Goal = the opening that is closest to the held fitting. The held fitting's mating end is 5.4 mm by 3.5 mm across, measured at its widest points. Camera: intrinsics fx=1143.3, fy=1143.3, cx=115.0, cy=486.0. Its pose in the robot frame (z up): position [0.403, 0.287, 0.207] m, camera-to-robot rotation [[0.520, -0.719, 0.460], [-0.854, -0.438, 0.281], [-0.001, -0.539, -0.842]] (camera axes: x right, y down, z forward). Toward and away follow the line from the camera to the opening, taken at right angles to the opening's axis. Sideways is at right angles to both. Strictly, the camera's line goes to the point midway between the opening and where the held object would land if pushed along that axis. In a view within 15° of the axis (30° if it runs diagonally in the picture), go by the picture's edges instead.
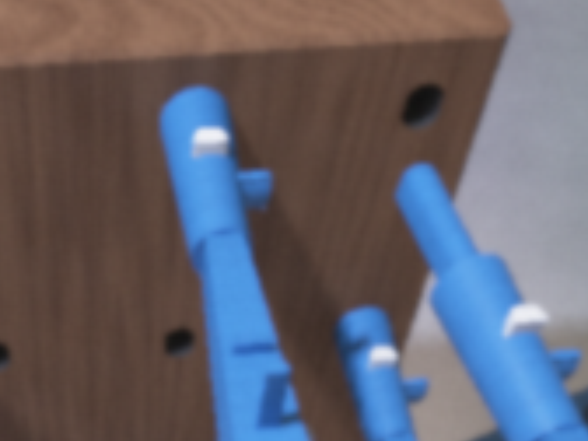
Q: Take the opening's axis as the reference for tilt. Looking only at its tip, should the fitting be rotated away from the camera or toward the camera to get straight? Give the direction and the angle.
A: Away from the camera, 3.4°

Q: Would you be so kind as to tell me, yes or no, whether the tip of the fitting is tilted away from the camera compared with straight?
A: No

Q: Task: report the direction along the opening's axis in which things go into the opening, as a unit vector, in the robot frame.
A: [0.80, 0.60, 0.00]

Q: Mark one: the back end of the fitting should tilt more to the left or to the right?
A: left

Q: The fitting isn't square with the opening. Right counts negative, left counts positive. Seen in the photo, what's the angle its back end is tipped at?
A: -6.5°

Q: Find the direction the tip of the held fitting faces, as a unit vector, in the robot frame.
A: [0.72, 0.70, 0.00]

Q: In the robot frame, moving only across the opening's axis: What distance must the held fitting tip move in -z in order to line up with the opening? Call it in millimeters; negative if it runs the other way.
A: -0.7

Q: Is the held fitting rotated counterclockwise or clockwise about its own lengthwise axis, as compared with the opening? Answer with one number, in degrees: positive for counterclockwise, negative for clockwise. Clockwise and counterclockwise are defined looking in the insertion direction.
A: -8.1

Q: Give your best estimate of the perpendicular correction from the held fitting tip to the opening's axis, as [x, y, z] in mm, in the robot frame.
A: [2.0, -2.7, 0.7]

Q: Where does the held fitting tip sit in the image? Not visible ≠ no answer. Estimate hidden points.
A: (414, 183)

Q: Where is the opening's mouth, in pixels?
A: (422, 106)

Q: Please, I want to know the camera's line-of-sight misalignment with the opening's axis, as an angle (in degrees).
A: 43.4°

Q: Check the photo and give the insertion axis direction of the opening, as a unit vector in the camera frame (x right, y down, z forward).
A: [-0.09, -0.84, 0.54]

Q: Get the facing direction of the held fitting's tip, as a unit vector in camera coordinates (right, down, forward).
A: [-0.22, -0.82, 0.52]

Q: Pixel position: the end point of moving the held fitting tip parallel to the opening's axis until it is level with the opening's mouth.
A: (390, 113)
